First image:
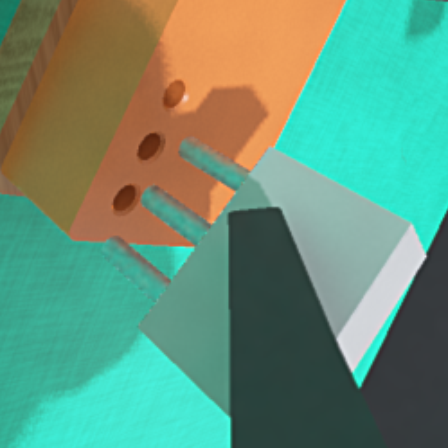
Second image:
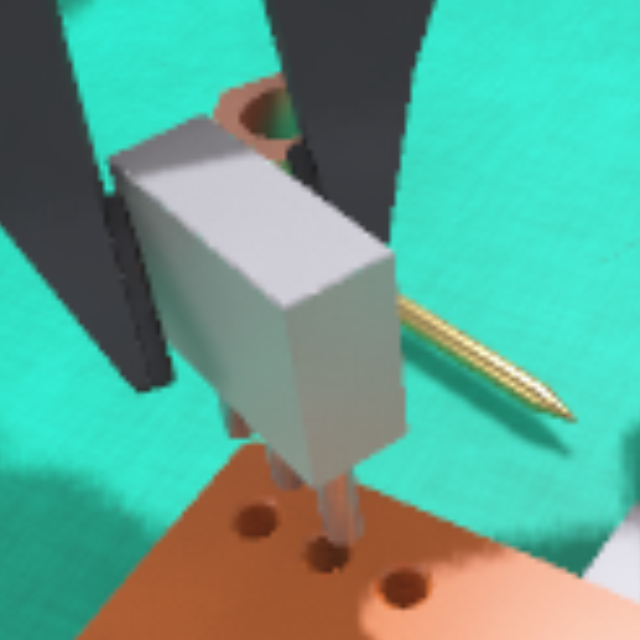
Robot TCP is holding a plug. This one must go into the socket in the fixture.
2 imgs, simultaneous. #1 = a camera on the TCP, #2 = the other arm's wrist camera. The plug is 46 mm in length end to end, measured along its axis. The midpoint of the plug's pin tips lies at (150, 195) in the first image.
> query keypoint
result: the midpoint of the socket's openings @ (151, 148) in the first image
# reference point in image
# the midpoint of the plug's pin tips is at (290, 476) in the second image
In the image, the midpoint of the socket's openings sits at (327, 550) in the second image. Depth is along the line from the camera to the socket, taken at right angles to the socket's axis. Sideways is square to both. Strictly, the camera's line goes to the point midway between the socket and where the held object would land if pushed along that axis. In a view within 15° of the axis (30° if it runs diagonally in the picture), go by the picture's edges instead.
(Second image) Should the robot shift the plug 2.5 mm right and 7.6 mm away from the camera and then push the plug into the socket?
Not yet. That move goes the wrong way. Twist the plug 21° counterclockwise, as seen from its tail end. Shift the plug 2.5 mm right and 7.6 mm towards the camera. Then slide it straight in.

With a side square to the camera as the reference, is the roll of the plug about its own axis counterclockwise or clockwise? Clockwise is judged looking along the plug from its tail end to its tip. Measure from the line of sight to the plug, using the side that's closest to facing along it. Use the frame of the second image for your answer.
counterclockwise

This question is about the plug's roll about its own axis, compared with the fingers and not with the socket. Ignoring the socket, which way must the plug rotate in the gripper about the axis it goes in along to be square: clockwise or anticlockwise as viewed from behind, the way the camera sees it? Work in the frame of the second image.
clockwise

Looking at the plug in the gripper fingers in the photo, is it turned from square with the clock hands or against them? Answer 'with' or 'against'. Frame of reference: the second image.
against
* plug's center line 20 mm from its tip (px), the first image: (225, 250)
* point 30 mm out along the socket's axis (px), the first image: (264, 224)
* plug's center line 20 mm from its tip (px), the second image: (269, 369)
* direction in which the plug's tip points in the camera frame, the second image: [0.03, 0.58, 0.81]
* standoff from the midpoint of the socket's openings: 7.7 mm
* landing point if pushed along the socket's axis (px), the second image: (299, 512)
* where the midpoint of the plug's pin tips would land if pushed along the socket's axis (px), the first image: (125, 177)

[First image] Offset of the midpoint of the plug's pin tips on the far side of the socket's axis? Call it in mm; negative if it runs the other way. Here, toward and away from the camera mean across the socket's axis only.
-1.6

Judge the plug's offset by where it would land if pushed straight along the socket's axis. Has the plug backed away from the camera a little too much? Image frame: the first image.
No

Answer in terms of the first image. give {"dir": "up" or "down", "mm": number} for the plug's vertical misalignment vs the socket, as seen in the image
{"dir": "down", "mm": 7.9}
